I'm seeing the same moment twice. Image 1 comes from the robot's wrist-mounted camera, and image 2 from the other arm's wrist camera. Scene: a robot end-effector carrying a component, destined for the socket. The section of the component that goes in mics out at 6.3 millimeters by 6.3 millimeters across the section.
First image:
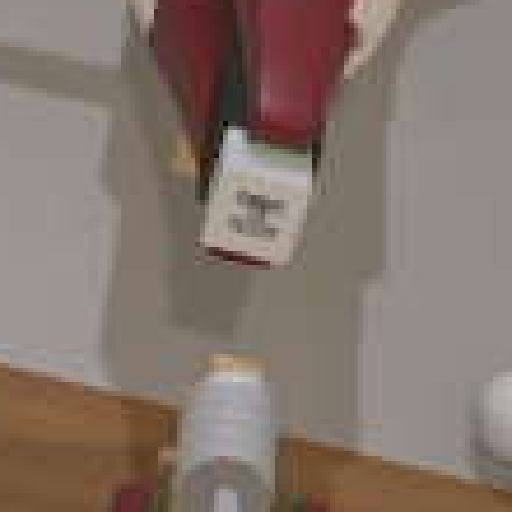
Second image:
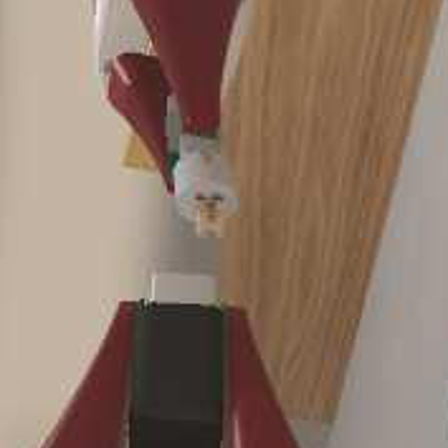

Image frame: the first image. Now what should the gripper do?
Swing the component's rear end 6° farther from the camera, pivoting on its tip. Move the component 1 mm right and 6 mm closer to the camera. Then slide it straight in.

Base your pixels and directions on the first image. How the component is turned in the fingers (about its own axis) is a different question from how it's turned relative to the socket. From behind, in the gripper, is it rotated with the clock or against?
with

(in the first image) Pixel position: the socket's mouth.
[255, 217]

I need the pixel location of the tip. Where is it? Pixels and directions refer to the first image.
[231, 378]

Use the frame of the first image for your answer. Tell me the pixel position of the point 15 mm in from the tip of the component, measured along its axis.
[225, 445]

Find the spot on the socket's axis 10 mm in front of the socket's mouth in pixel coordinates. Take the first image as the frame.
[252, 257]

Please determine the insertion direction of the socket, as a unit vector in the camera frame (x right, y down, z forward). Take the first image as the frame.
[0.05, -0.69, 0.73]

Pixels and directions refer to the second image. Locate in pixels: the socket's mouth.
[183, 299]

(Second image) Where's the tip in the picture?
[211, 225]

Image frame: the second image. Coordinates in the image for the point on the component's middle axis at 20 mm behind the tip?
[204, 183]

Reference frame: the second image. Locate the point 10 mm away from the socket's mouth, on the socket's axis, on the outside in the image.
[184, 272]

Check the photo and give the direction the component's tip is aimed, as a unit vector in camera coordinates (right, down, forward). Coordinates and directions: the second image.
[0.04, 0.62, -0.78]

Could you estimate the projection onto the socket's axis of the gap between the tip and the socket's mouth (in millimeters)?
30

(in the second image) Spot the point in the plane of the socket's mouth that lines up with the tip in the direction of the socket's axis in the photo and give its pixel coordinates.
[210, 299]

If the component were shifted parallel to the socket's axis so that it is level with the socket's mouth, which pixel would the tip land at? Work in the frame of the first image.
[242, 249]

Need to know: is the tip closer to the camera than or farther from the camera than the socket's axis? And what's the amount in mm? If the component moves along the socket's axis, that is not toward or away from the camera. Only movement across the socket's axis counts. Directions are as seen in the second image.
0 mm

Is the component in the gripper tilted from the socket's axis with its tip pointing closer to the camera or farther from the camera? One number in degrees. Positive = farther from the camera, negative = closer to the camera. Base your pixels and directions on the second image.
+1

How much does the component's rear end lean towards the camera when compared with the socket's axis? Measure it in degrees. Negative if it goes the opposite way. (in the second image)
+1
